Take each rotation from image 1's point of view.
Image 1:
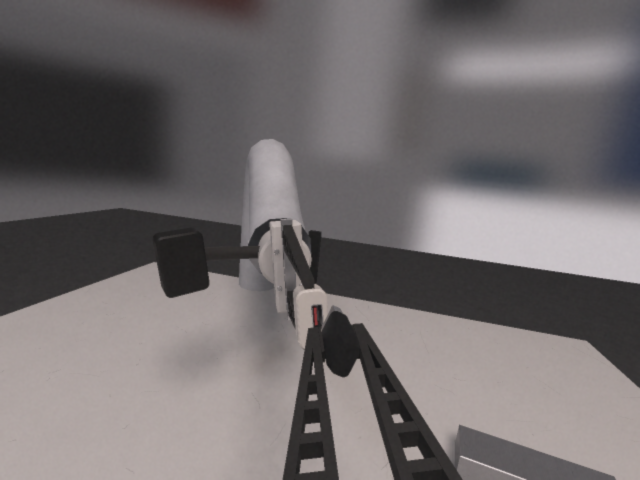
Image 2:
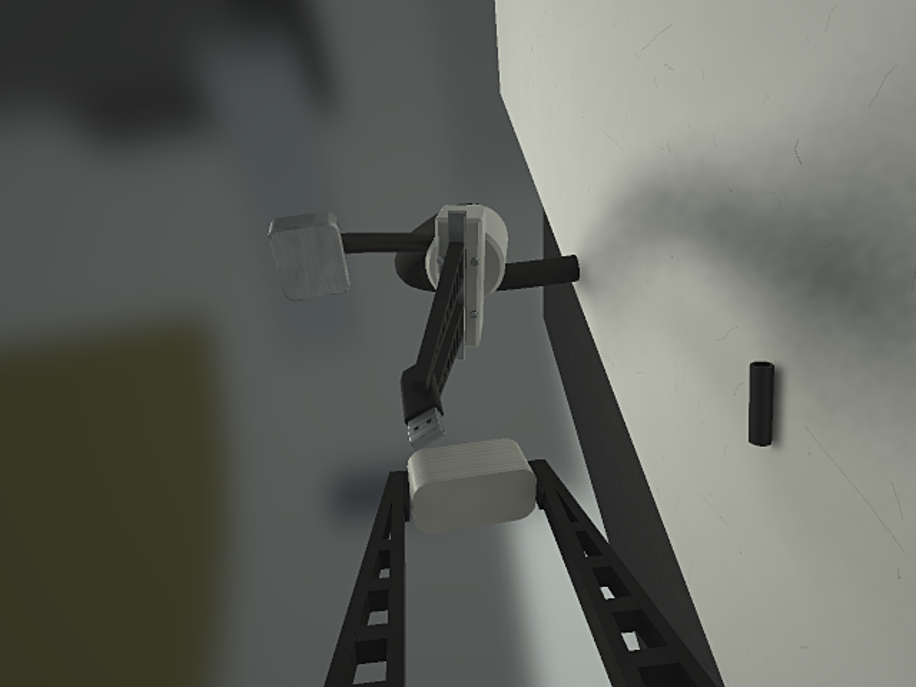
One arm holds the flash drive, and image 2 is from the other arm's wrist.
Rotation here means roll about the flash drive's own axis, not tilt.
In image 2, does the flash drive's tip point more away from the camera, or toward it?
Toward

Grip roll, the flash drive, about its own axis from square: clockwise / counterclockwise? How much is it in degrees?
Clockwise, 30 degrees

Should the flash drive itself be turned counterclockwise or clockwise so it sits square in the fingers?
Counterclockwise
